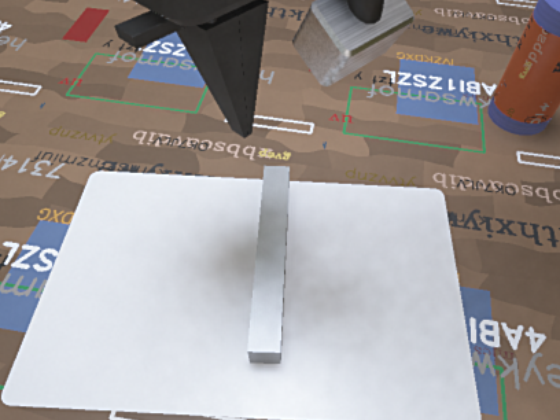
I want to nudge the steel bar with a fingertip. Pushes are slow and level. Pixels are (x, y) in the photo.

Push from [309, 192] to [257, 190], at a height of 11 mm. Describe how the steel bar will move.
It slides, and turns counterclockwise by about 20° (seen from above).
